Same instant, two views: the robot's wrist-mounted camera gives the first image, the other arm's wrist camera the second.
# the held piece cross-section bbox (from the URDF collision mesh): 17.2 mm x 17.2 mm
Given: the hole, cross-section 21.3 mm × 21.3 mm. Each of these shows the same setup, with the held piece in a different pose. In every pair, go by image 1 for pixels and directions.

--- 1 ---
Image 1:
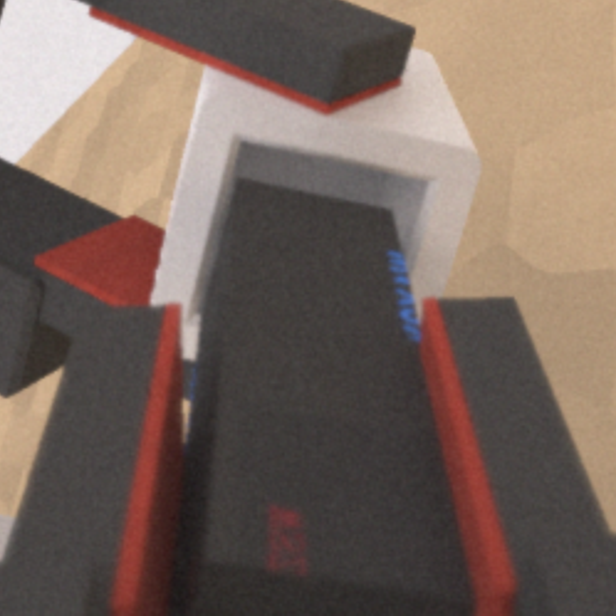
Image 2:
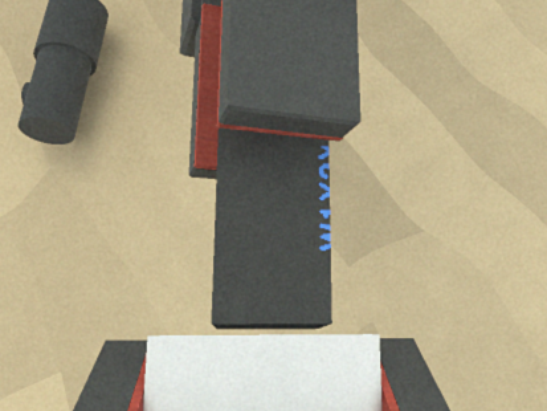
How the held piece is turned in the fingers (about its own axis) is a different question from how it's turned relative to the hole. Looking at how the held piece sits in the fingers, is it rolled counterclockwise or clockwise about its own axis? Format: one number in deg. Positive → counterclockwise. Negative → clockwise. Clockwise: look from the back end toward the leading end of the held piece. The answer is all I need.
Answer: -14
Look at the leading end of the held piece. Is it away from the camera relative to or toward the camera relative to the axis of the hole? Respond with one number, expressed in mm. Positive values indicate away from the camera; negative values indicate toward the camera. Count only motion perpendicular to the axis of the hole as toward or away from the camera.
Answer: 0.5
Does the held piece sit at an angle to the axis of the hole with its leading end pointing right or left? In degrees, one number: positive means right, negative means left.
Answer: 0
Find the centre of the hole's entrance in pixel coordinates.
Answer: (312, 252)
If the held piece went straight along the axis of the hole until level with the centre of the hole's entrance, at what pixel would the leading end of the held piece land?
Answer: (295, 257)
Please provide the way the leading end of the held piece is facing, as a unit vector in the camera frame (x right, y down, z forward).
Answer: [-0.10, -0.26, 0.96]

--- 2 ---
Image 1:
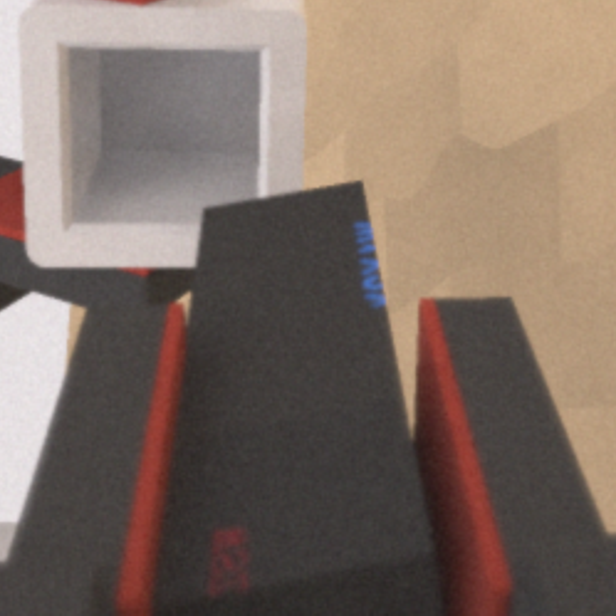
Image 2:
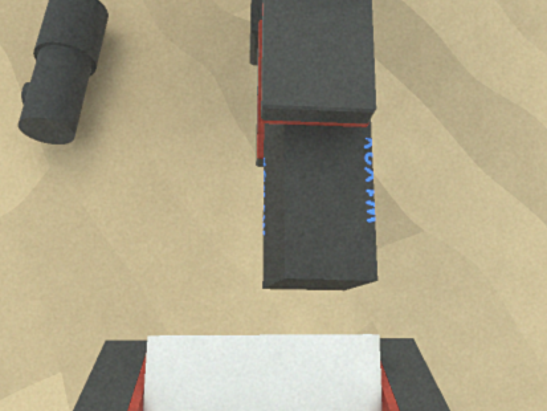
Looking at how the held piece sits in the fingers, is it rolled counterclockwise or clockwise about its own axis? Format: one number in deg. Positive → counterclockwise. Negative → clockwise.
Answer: 10
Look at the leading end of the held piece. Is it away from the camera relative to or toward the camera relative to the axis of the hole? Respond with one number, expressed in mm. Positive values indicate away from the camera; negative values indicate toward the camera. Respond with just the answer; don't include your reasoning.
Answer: 9.4
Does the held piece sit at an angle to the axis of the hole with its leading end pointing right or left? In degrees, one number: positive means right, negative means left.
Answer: 0
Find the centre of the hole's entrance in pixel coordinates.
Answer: (165, 141)
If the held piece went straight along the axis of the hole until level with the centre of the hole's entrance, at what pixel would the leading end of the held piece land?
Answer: (294, 226)
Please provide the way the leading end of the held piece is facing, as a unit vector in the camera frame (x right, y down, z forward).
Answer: [-0.11, -0.26, 0.96]

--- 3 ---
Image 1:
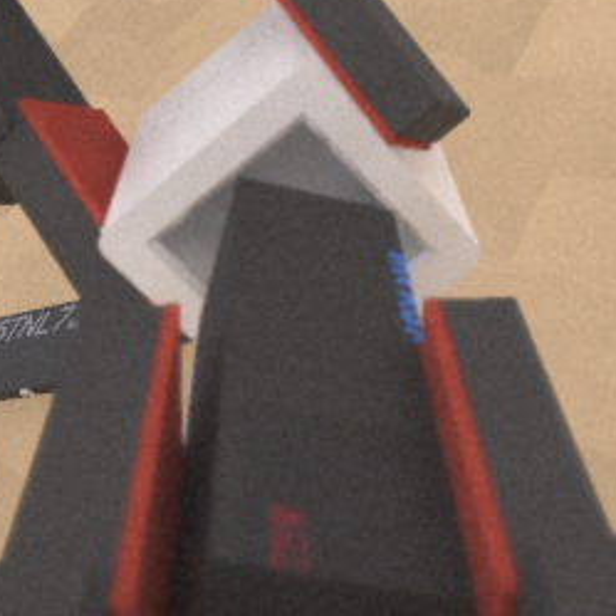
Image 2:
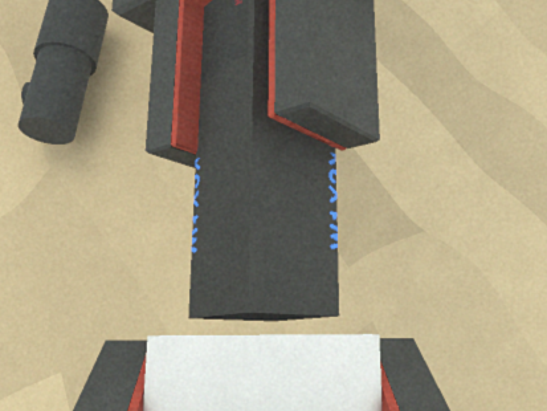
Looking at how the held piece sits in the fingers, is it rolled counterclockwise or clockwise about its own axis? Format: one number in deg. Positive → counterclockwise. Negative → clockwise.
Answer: -14
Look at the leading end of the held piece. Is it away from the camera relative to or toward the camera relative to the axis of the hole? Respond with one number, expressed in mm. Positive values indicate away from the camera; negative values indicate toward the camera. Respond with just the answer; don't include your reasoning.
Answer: 0.2
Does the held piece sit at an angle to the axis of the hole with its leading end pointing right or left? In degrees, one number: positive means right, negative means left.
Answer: 0
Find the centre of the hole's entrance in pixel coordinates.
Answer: (293, 249)
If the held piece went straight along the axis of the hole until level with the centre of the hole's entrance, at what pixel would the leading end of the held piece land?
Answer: (295, 251)
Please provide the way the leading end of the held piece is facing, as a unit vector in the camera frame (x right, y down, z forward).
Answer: [-0.10, -0.26, 0.96]

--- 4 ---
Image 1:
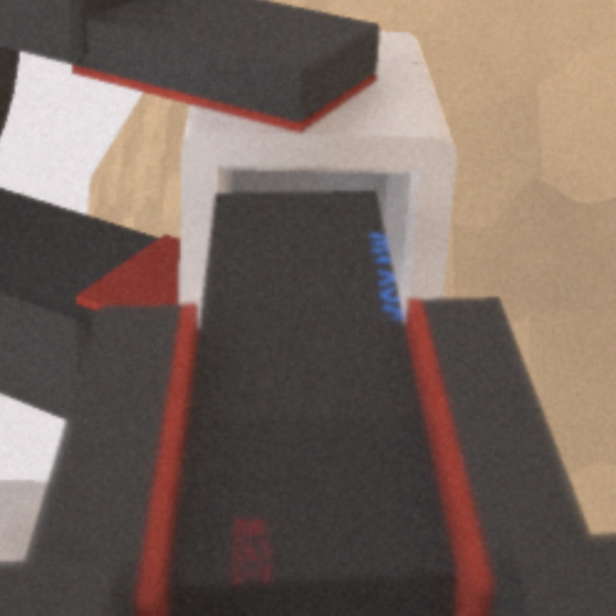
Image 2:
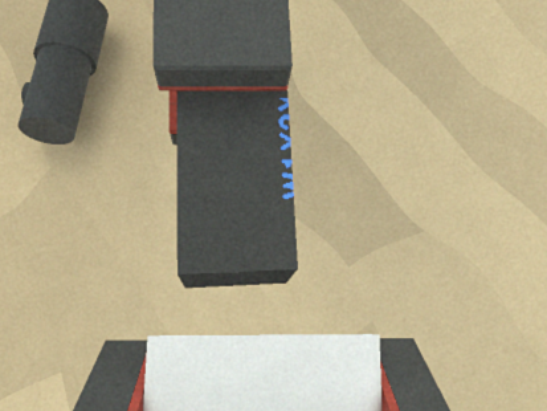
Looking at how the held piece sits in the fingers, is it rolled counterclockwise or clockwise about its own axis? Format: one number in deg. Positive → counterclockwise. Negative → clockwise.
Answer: 0
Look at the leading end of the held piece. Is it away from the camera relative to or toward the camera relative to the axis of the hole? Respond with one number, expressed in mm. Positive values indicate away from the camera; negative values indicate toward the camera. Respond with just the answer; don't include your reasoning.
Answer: -4.4
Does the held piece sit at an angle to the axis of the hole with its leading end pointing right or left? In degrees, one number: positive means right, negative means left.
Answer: 0
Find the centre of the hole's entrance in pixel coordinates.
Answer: (315, 257)
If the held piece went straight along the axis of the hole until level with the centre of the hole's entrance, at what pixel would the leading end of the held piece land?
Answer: (294, 225)
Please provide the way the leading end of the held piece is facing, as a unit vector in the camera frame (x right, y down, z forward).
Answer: [-0.10, -0.26, 0.96]

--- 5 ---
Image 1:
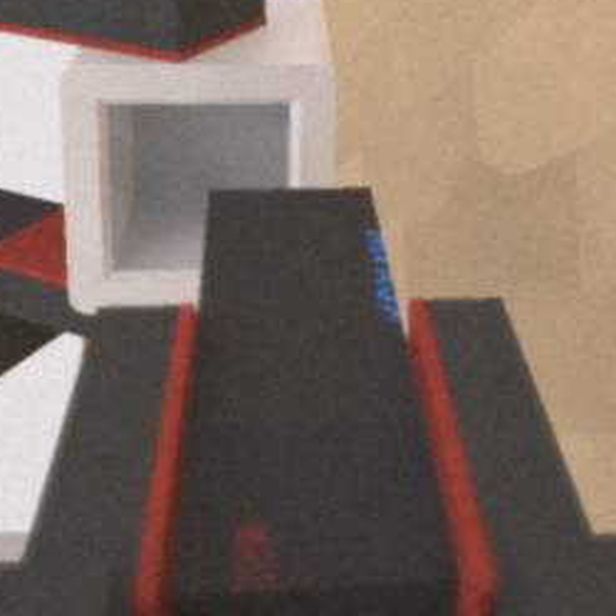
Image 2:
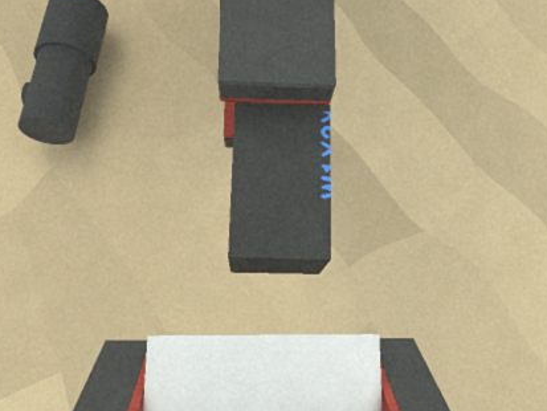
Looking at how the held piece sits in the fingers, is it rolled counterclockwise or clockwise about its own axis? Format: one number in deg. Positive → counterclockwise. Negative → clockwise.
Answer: 0
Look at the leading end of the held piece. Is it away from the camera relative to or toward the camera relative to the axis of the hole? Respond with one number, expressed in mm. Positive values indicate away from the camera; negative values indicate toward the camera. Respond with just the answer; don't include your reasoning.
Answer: 2.1
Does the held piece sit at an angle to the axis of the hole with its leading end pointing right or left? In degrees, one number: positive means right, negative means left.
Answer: -1
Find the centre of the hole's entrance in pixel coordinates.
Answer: (200, 191)
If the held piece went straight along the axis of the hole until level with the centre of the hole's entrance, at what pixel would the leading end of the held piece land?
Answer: (288, 211)
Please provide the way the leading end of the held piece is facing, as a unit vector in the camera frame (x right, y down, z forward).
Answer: [-0.12, -0.28, 0.95]

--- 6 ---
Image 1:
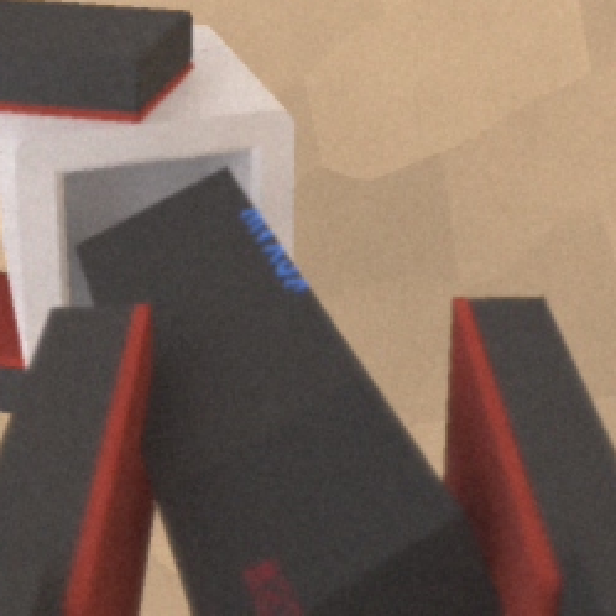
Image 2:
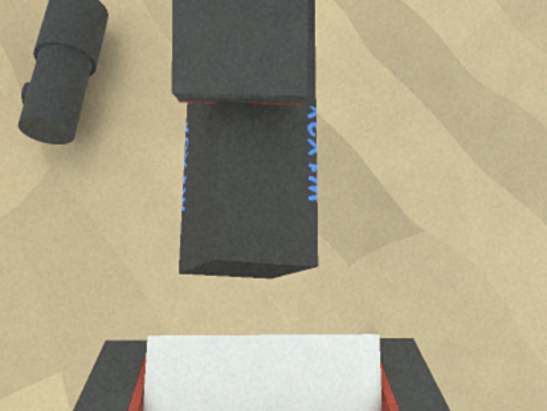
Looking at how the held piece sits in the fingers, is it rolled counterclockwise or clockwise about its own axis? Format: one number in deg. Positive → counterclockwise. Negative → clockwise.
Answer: 23
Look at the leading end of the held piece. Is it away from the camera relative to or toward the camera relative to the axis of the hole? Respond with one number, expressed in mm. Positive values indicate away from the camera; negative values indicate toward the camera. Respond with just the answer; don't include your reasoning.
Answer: -2.6
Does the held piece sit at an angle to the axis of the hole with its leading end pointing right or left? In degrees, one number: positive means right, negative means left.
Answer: 0
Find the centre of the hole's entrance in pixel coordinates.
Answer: (163, 249)
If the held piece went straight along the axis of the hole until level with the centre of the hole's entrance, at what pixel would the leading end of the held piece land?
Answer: (164, 226)
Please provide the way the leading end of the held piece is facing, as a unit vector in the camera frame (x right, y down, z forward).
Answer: [-0.39, -0.26, 0.88]
